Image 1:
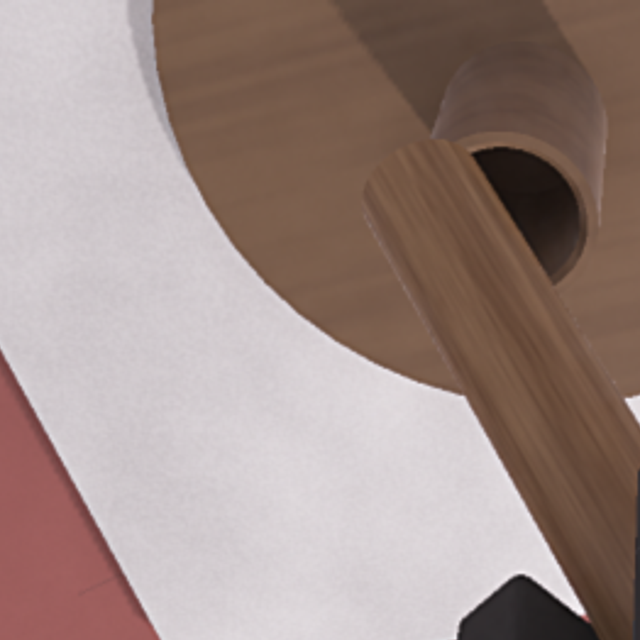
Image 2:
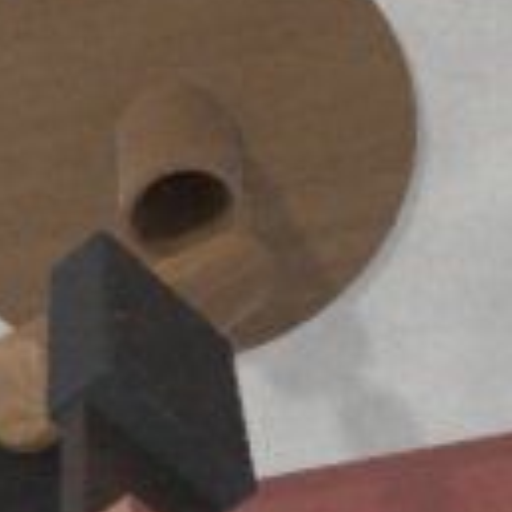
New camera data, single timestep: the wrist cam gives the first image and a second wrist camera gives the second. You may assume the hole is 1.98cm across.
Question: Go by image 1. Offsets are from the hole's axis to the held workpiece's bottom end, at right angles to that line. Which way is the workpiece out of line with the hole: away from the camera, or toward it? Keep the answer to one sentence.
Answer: It is out of line toward the camera.
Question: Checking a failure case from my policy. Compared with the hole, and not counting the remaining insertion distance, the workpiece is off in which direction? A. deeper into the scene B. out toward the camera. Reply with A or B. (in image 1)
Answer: B
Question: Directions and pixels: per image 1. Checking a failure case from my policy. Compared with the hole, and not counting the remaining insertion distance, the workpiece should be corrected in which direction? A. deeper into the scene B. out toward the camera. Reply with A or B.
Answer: A
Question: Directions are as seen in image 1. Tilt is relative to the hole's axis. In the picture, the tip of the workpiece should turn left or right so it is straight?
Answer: right
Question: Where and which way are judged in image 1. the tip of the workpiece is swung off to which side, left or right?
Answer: left
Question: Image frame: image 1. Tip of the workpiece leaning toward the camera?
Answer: Yes
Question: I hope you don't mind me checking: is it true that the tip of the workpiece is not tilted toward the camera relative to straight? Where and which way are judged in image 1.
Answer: No
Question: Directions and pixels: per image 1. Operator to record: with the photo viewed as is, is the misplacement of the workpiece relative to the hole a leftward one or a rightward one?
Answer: Leftward
